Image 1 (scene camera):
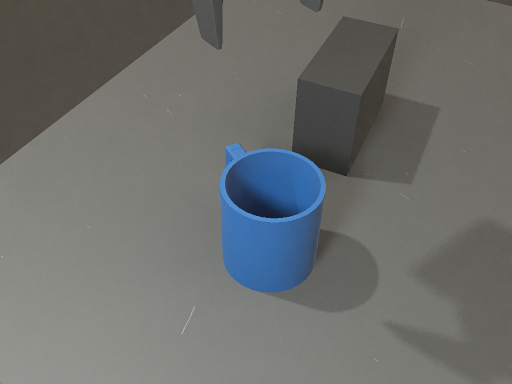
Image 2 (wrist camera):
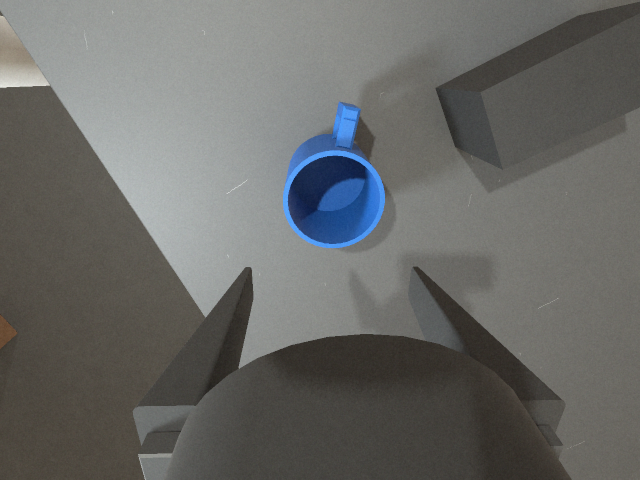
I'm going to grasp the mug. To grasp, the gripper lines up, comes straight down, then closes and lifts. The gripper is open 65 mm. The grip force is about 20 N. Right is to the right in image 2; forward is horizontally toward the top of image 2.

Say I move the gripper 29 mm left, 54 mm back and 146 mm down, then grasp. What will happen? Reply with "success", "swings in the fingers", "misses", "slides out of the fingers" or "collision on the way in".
misses
